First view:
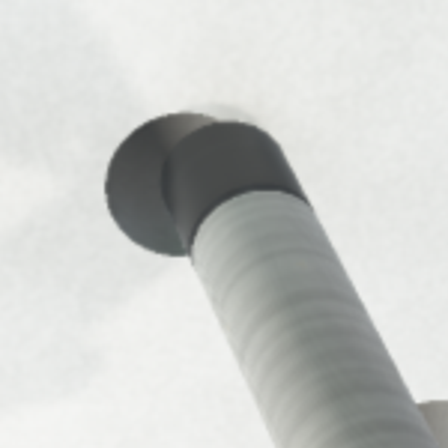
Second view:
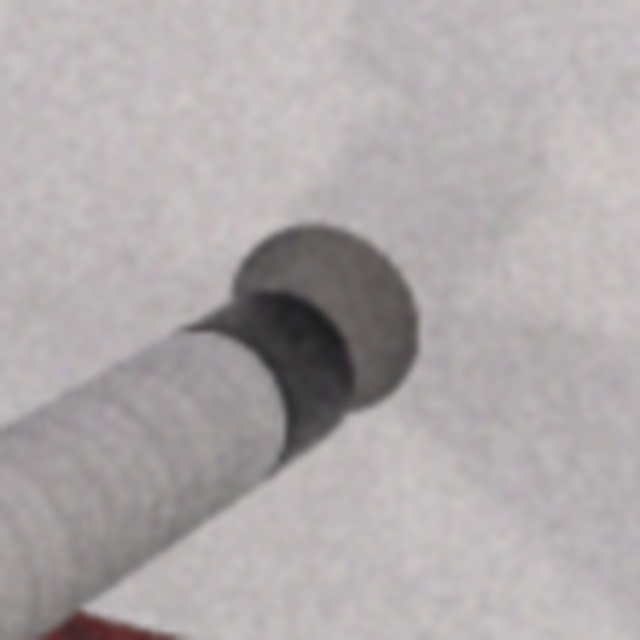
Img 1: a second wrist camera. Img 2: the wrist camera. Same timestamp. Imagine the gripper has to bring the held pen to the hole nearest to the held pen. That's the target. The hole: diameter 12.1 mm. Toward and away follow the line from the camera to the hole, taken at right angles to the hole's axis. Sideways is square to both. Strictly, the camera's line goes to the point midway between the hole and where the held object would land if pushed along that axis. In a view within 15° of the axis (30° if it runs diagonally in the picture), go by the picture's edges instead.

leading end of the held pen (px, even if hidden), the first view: x=221, y=171
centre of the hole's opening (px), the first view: x=183, y=185
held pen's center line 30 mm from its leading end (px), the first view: x=332, y=399
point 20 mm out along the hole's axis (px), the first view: x=248, y=299
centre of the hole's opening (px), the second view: x=323, y=320
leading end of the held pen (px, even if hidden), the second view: x=283, y=367
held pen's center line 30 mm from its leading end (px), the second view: x=42, y=517
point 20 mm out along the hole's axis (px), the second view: x=193, y=456
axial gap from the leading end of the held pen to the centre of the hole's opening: 0.17 cm
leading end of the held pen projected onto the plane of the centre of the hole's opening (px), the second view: x=294, y=356
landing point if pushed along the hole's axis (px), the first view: x=216, y=162
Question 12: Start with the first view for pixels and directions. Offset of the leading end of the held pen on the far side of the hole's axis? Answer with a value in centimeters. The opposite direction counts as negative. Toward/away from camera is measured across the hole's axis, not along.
-0.03
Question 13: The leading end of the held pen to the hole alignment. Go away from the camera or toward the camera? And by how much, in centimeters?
away, 0.03 cm
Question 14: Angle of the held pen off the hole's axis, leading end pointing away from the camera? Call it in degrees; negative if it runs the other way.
-7
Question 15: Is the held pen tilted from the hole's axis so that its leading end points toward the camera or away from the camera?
toward
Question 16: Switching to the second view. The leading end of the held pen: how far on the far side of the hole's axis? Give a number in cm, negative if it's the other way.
0.31
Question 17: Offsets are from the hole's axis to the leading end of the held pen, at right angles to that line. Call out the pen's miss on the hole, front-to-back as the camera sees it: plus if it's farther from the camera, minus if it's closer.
+3.1 mm
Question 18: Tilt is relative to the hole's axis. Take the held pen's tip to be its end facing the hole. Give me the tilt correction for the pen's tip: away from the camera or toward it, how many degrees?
Toward the camera, 3°
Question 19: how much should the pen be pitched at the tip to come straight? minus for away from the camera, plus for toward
+3°
